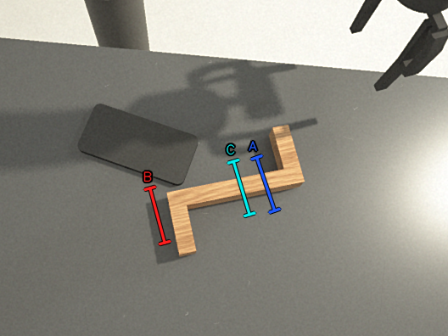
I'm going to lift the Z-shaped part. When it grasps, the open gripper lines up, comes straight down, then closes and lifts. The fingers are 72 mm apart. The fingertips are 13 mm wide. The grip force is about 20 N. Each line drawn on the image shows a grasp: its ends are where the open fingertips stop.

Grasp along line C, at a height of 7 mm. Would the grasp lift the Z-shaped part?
Yes
